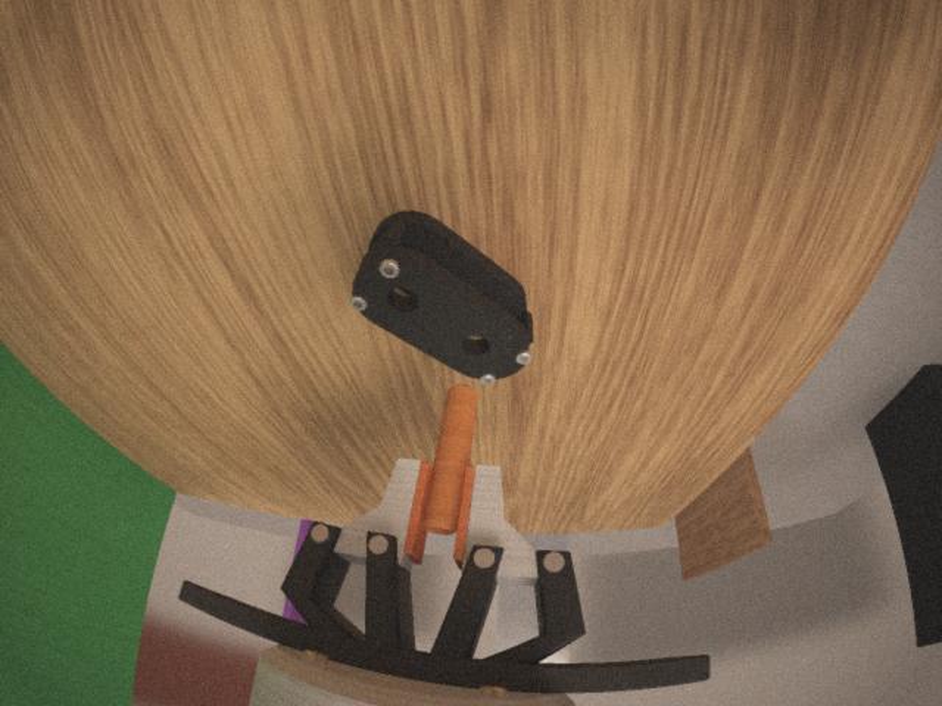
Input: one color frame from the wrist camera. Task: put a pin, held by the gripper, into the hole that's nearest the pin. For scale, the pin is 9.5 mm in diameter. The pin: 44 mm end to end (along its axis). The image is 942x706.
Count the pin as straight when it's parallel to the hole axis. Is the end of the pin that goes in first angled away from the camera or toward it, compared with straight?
away
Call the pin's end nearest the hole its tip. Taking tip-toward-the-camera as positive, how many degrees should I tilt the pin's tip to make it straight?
2 degrees
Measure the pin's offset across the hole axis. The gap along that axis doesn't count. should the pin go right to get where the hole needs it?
yes
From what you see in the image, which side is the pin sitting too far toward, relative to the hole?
The left
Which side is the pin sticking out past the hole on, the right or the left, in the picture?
left
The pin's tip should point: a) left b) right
a
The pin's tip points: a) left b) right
b
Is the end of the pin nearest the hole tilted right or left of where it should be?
right
